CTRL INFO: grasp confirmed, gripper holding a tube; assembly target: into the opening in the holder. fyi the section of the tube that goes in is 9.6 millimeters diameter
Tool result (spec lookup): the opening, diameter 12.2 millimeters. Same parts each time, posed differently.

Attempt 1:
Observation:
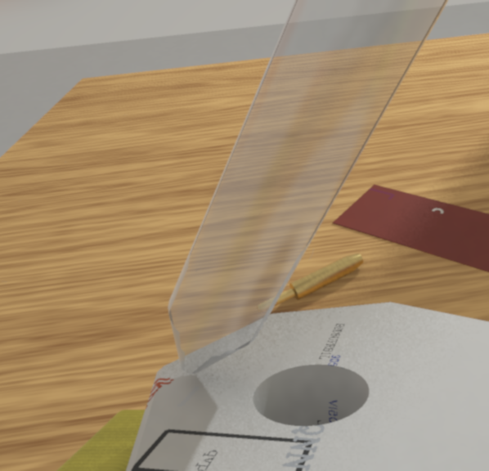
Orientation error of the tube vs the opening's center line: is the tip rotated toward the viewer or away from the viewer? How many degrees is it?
27° away
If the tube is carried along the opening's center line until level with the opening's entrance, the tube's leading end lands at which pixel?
(192, 375)

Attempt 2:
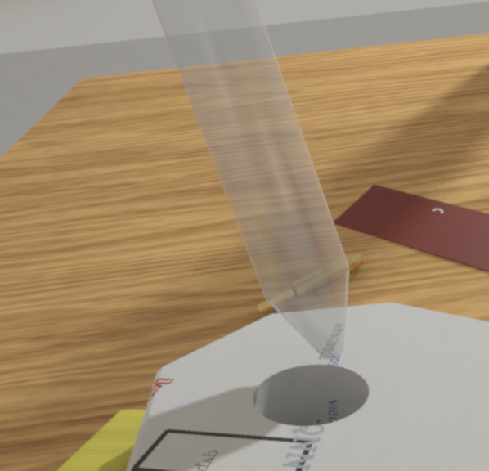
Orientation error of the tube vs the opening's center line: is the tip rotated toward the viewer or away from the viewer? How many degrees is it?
7° toward
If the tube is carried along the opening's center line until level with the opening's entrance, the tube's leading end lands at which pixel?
(334, 375)

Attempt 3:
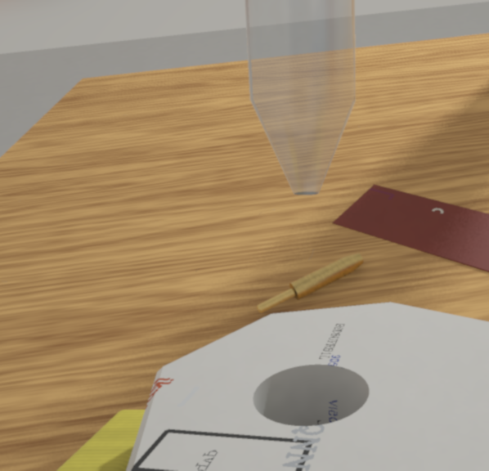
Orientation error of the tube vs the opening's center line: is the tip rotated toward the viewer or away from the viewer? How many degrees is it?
0°
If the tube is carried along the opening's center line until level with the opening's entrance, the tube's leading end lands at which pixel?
(312, 391)

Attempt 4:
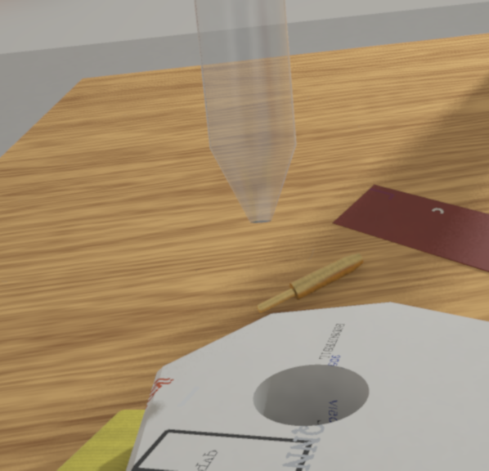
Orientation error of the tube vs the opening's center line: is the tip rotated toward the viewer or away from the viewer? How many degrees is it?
4° toward
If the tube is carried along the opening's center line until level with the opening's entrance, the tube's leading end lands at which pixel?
(267, 352)

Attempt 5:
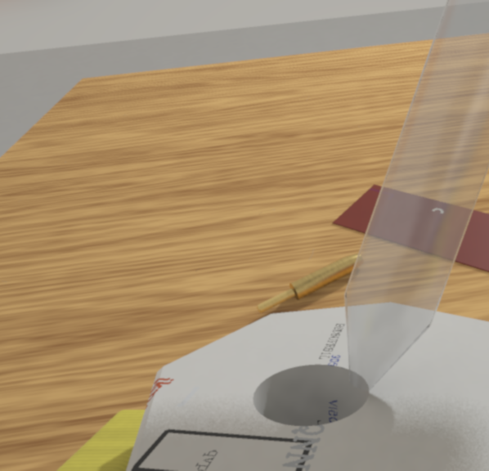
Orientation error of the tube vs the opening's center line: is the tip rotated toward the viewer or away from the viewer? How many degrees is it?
7° toward
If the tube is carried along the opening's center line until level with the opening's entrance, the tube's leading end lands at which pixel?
(360, 392)

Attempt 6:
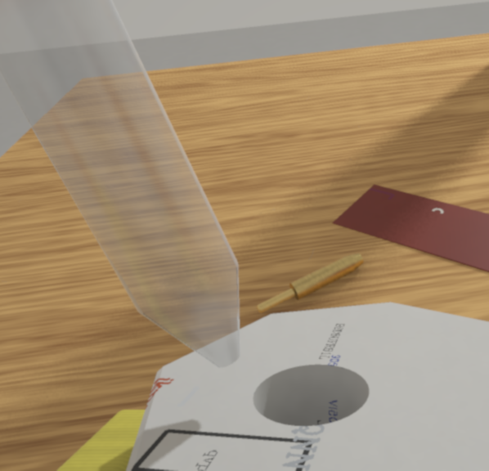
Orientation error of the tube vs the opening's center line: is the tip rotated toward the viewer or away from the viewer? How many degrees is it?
2° away
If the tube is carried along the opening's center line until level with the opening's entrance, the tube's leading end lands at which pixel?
(231, 404)

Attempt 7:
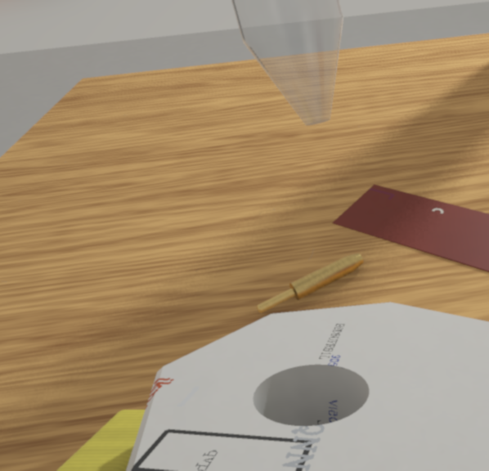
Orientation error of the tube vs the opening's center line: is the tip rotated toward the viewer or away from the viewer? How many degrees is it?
7° toward
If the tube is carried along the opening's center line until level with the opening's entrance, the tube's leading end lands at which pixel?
(324, 385)

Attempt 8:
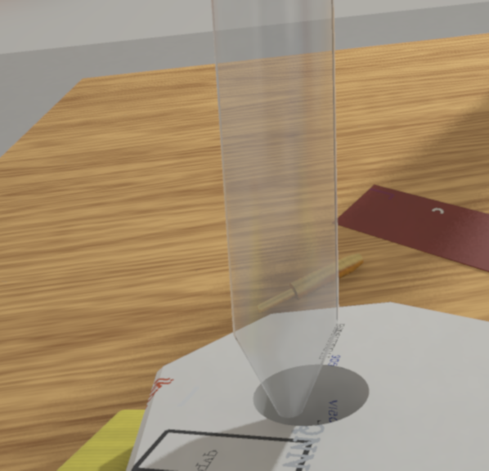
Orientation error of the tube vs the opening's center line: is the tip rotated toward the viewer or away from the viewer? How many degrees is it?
0°
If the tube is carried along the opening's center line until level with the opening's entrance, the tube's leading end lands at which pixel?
(290, 417)
